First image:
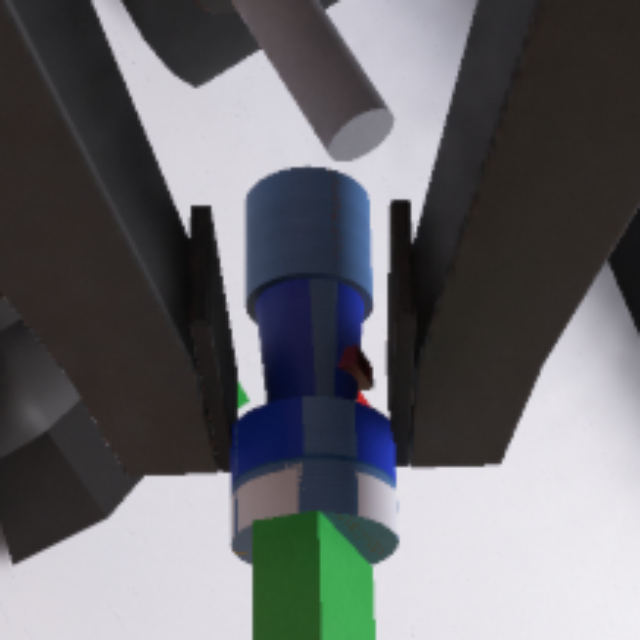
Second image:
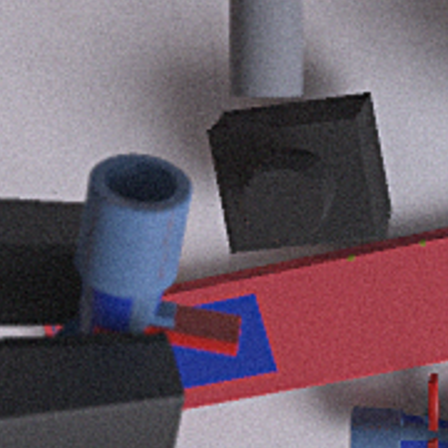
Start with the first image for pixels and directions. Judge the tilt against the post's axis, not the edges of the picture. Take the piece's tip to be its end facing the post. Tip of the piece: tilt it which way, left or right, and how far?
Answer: 25° to the left

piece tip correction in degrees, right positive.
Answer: -25

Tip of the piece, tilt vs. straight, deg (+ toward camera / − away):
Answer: -11°

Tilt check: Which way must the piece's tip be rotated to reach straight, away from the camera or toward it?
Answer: The tip must be rotated 11° toward the camera.

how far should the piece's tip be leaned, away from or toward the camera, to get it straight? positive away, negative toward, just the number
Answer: -11°

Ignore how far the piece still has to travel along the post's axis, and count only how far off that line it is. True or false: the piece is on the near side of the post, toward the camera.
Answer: True

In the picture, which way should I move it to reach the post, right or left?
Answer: right

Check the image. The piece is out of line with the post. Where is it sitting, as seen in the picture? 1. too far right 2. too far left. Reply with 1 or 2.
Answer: 2

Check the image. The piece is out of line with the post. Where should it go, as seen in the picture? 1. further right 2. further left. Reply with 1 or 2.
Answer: 1
